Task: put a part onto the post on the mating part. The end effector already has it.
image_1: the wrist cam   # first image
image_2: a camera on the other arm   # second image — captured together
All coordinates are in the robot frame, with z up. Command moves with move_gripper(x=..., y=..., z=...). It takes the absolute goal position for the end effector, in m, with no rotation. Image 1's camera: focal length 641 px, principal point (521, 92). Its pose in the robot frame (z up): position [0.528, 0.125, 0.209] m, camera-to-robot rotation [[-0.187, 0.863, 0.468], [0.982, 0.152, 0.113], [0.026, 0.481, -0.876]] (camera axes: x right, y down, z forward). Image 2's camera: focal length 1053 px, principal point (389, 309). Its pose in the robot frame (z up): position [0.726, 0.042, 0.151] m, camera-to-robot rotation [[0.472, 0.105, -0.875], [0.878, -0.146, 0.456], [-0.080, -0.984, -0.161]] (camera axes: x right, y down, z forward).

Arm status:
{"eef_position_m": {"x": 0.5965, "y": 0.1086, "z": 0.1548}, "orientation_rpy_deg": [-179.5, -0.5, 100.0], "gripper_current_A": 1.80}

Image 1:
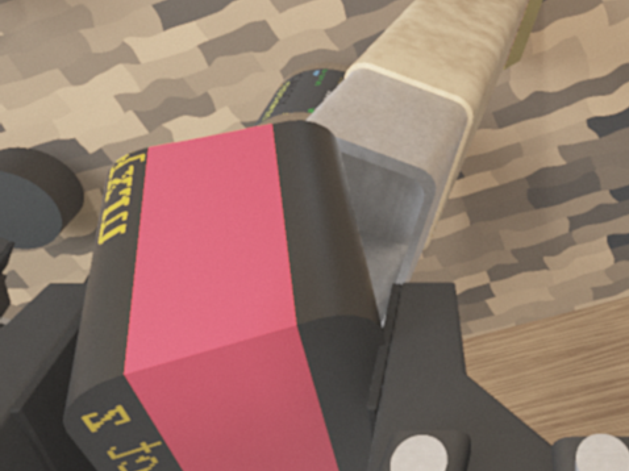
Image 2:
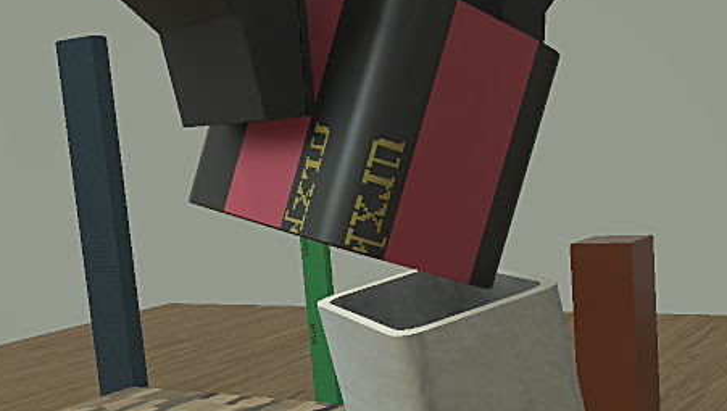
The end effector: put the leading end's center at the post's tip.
move_gripper(x=0.6012, y=0.1199, z=0.1470)
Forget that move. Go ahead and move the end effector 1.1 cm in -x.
move_gripper(x=0.5855, y=0.1086, z=0.1548)
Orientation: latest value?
[-179.5, -0.5, 100.0]
